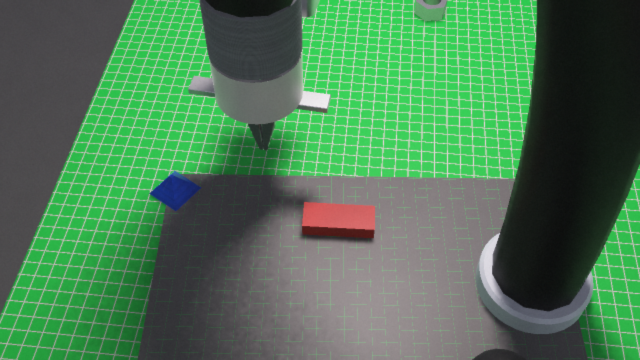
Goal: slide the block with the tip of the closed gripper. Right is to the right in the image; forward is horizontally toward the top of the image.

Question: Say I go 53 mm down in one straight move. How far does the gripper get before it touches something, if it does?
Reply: About 30 mm
